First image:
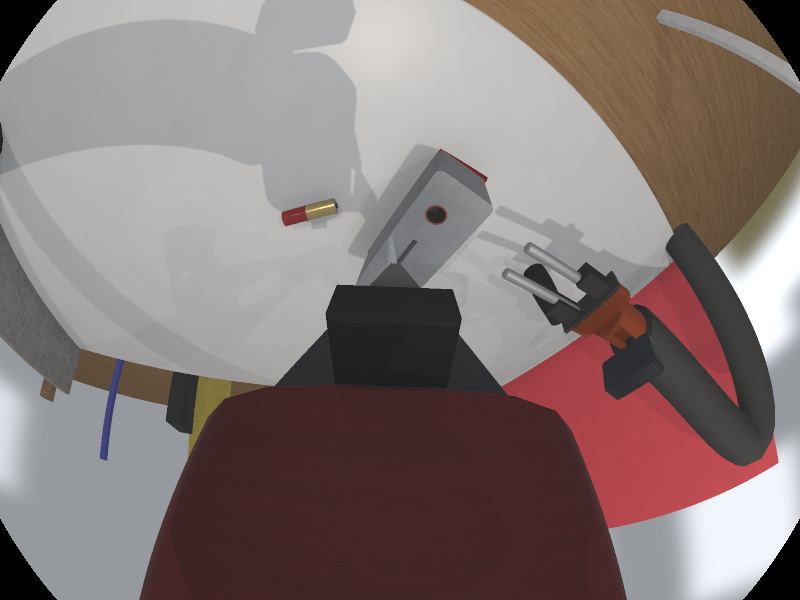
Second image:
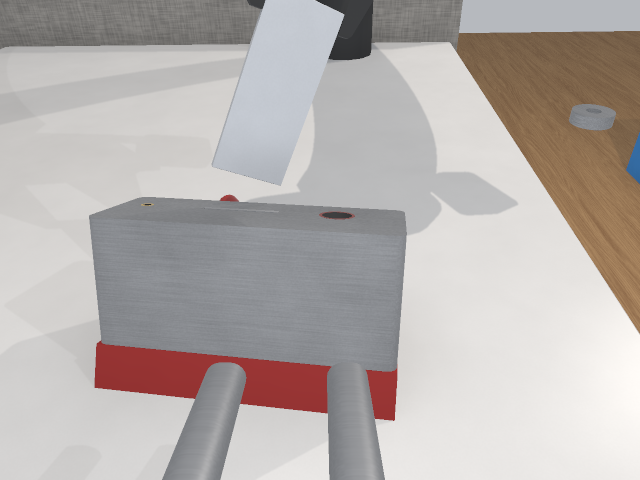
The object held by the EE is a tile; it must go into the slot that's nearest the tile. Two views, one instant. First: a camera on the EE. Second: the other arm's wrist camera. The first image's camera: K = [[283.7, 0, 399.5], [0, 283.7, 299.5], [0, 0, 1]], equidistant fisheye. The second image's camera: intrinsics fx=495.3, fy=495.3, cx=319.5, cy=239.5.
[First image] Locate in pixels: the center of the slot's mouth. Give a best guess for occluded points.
(403, 255)
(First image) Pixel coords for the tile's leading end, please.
(390, 259)
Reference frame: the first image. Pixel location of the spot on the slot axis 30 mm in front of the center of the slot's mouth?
(398, 279)
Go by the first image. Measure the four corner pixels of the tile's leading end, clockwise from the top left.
(388, 237), (392, 237), (391, 280), (387, 280)
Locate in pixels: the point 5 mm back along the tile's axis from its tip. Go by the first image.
(390, 261)
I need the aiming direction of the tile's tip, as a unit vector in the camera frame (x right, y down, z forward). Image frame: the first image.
[-0.07, -0.46, 0.89]
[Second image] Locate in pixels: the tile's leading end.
(246, 175)
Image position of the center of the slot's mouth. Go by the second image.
(239, 209)
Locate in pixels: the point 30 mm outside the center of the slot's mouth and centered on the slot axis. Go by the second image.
(238, 143)
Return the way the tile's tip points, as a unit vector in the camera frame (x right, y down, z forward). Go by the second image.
[-0.36, 0.88, 0.32]
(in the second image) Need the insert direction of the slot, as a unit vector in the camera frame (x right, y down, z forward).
[-0.03, 0.96, 0.26]
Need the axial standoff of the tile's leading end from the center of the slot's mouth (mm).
14 mm
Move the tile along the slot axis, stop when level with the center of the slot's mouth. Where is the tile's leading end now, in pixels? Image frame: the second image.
(247, 205)
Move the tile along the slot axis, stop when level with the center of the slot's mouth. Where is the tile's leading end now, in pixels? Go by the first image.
(393, 248)
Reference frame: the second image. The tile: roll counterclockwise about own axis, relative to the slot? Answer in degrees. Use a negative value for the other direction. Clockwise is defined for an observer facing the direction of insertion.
30
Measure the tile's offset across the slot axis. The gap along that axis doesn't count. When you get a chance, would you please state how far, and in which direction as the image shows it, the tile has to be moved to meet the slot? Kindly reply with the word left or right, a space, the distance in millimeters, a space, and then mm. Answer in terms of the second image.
left 4 mm
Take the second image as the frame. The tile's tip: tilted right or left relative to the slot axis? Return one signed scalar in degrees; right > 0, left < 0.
-19
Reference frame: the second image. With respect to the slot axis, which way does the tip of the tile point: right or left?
left
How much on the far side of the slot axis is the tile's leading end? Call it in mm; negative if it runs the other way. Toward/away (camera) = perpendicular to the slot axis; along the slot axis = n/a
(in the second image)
9
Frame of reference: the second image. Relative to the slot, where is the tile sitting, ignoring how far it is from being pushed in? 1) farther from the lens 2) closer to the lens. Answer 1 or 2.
1
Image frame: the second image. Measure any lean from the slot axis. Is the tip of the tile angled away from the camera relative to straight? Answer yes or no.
yes
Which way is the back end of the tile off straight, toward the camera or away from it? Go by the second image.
Toward the camera, by 8°.
